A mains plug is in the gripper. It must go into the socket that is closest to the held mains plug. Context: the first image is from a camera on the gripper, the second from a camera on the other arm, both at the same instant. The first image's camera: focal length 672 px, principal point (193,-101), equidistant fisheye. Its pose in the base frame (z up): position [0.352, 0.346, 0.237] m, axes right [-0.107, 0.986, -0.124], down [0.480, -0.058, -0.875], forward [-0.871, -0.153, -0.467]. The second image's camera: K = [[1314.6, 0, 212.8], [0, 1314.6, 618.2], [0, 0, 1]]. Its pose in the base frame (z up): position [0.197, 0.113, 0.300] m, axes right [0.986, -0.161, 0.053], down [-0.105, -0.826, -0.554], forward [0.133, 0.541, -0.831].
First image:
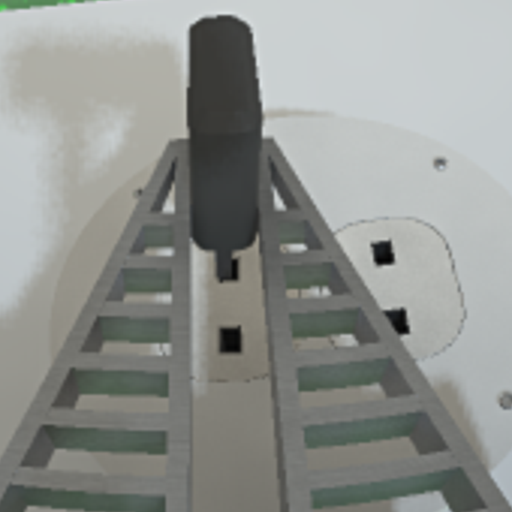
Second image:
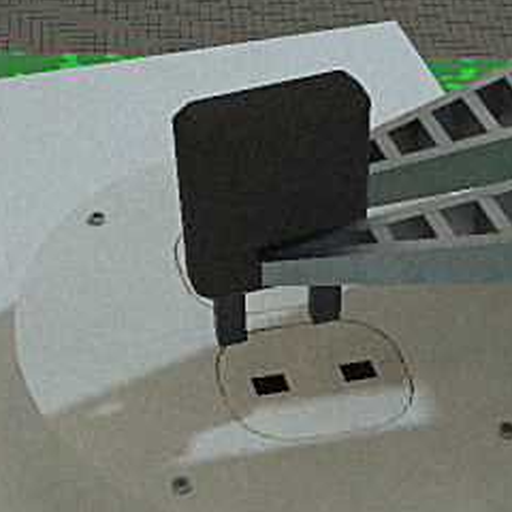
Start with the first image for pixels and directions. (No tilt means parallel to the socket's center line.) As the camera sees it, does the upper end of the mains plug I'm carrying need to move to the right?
No
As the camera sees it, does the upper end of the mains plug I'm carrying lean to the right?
Yes
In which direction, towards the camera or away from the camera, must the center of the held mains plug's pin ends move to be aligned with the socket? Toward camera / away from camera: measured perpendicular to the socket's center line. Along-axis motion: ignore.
towards
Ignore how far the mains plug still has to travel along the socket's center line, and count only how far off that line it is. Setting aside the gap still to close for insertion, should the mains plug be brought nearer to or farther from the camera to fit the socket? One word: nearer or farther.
nearer
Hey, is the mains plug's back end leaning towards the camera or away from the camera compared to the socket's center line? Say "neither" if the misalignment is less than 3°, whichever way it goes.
away
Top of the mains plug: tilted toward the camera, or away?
Away
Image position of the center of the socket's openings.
(229,303)
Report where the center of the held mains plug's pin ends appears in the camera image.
(221,235)
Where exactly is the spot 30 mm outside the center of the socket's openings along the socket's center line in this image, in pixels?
(218,246)
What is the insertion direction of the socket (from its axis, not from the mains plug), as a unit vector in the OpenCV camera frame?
[0.12, 0.88, 0.47]
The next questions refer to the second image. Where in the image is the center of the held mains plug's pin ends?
(278,329)
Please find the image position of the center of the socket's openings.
(314,377)
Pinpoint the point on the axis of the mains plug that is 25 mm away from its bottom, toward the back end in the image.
(275,236)
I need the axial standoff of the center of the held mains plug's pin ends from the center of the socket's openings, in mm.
18.0
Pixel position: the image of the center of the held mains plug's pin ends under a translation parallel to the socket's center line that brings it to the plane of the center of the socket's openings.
(271,385)
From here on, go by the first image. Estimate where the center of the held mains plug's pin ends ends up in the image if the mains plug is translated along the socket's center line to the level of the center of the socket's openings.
(227,269)
